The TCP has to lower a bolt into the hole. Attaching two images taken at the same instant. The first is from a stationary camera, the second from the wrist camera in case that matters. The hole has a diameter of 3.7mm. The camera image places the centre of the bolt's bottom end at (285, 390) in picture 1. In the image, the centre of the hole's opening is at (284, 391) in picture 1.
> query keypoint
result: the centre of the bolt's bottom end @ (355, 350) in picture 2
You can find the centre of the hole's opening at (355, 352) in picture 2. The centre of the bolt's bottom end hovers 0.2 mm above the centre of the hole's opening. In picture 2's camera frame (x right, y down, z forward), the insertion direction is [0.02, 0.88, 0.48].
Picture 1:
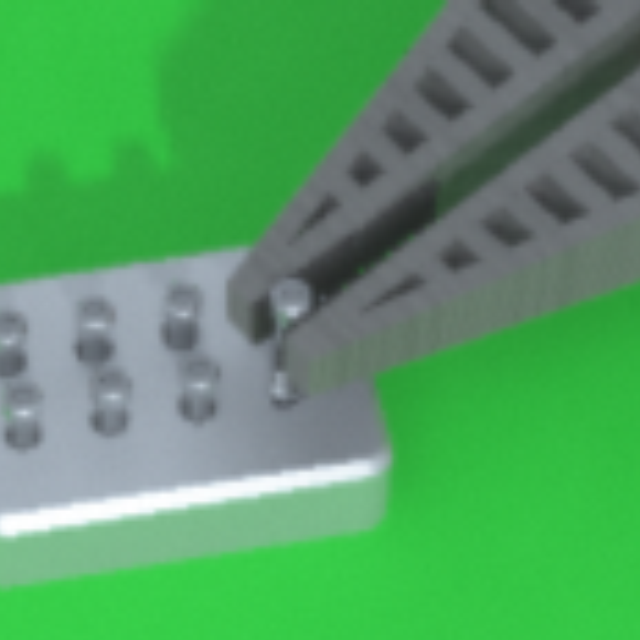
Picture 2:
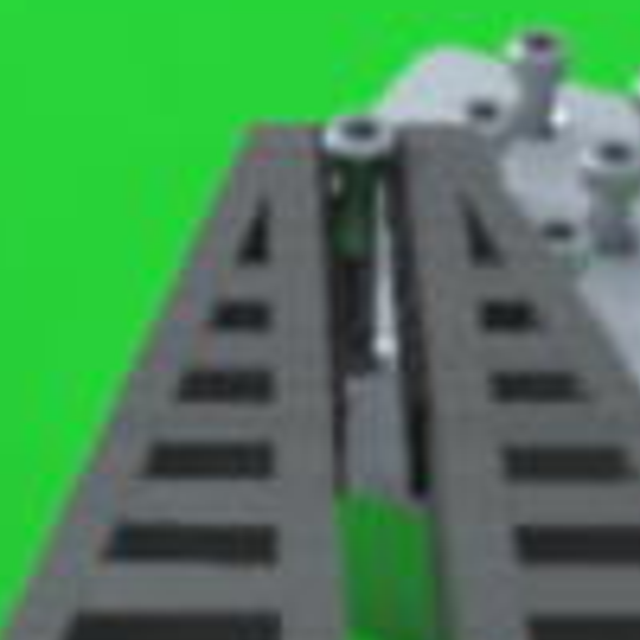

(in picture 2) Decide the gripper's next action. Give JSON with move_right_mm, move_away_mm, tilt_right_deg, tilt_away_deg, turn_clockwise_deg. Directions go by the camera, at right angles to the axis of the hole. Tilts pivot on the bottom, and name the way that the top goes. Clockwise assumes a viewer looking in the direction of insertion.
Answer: {"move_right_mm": 0.0, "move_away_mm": 0.0, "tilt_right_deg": 0, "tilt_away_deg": 0, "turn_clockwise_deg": 0}
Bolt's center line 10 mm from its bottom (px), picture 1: (288, 339)
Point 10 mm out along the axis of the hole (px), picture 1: (288, 340)
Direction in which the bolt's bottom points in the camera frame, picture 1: [0.01, 0.44, 0.90]
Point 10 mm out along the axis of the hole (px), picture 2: (358, 234)
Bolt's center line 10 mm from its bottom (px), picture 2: (358, 233)
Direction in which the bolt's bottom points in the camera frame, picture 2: [0.02, 0.87, 0.49]
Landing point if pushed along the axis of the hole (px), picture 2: (355, 352)
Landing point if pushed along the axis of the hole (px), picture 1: (285, 391)
